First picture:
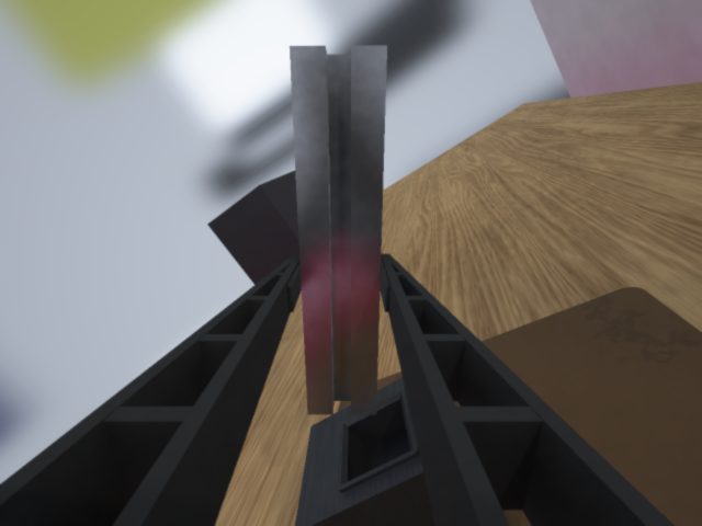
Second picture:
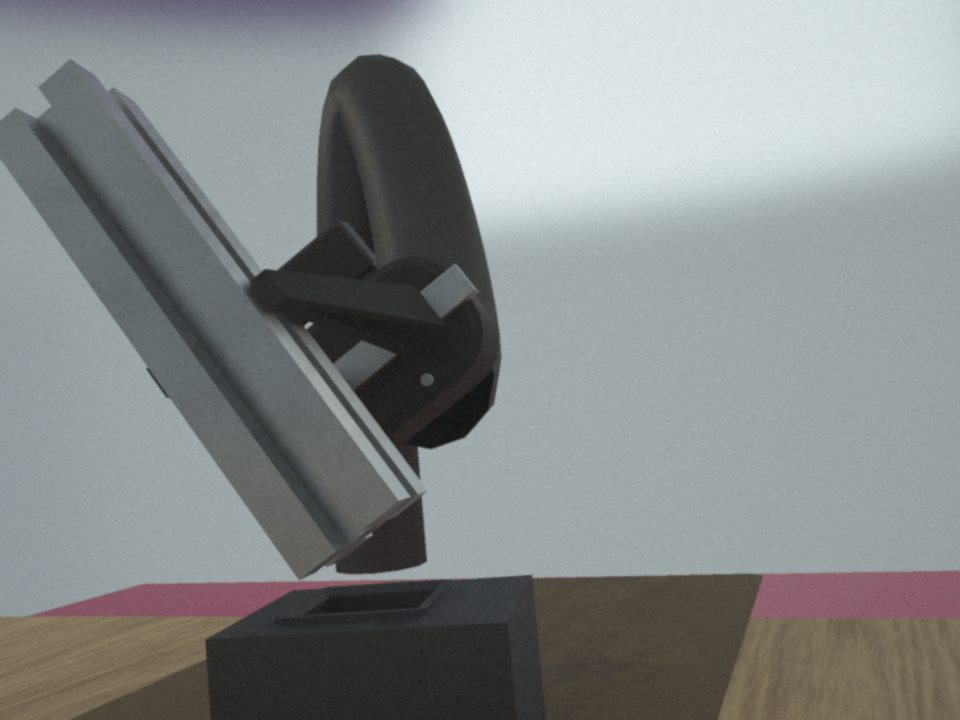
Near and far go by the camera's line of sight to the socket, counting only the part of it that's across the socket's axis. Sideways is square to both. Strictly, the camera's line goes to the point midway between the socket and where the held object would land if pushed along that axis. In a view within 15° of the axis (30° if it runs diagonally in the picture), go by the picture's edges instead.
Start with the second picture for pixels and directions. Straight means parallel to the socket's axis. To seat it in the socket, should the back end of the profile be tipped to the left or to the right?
right
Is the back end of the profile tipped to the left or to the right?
left
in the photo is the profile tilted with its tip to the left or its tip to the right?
right
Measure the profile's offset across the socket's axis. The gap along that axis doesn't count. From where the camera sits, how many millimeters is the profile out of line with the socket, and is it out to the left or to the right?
1 mm, to the right
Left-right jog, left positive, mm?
1 mm
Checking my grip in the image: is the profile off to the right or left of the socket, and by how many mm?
Right, 1 mm
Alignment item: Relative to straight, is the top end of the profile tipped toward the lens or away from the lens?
The top end is tipped 12.1° away from the lens.
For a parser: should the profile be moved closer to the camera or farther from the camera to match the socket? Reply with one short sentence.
It should be moved farther from the camera.
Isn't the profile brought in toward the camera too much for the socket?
Yes
